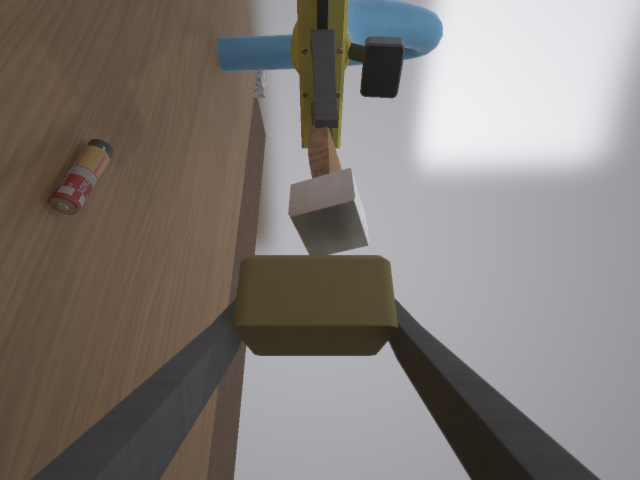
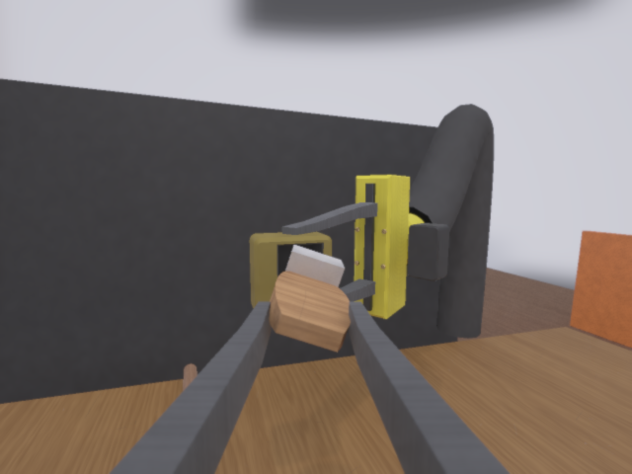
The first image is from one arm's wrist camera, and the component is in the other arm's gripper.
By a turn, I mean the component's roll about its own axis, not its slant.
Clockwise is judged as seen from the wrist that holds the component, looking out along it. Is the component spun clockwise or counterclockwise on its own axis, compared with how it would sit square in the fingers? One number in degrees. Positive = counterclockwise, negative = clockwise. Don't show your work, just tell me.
-18
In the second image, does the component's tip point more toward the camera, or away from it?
away
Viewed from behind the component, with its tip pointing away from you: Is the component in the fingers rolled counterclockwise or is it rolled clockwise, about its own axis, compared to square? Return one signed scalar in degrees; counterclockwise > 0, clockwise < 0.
-18
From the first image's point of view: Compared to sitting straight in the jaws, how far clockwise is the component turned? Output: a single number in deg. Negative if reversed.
-18
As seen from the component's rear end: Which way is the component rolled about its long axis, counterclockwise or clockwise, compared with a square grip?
clockwise
